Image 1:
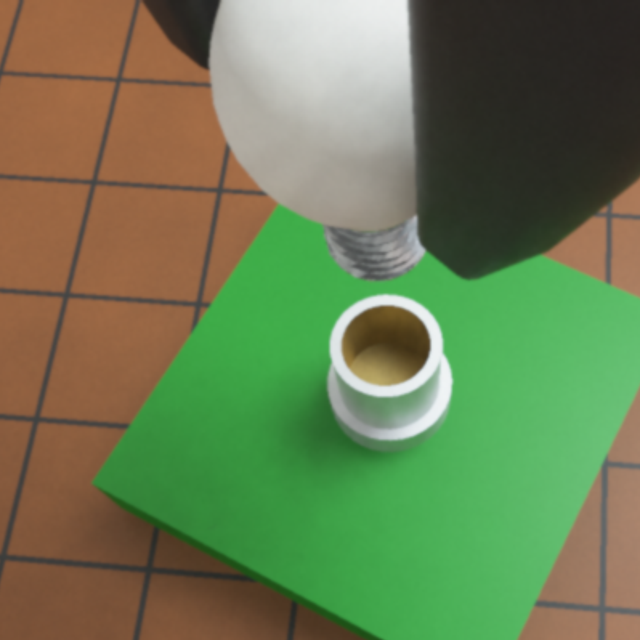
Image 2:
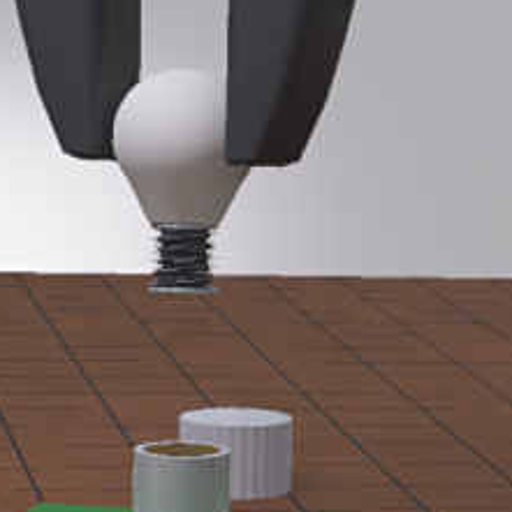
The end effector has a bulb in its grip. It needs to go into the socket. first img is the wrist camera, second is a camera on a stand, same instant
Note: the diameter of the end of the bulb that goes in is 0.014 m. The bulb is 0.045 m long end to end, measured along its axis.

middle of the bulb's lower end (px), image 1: (378, 236)
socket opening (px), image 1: (386, 344)
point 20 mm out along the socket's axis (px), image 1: (380, 282)
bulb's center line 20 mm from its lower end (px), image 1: (366, 145)
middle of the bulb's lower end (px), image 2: (183, 293)
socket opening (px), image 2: (182, 449)
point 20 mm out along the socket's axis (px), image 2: (184, 352)
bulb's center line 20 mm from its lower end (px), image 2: (184, 193)
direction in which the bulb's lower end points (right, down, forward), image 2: [-0.04, 1.00, 0.07]
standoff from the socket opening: 32.0 mm
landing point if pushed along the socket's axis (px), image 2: (180, 449)
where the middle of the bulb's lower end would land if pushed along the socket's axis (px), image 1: (387, 346)
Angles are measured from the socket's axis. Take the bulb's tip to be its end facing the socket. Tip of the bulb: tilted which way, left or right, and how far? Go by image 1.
2° to the right
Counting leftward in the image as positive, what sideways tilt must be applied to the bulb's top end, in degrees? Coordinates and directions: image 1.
-2°
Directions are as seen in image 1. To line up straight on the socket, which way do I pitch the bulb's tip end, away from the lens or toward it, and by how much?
Toward the lens, 5°
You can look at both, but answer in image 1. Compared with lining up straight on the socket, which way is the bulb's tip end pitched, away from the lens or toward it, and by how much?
Away from the lens, 5°
